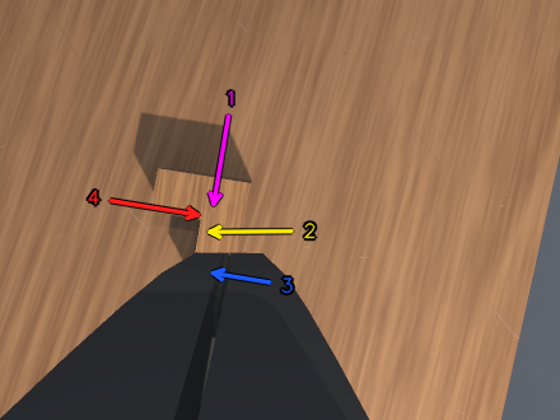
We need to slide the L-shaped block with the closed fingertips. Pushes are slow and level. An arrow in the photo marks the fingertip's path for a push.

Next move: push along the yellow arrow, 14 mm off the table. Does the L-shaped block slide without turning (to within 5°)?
No
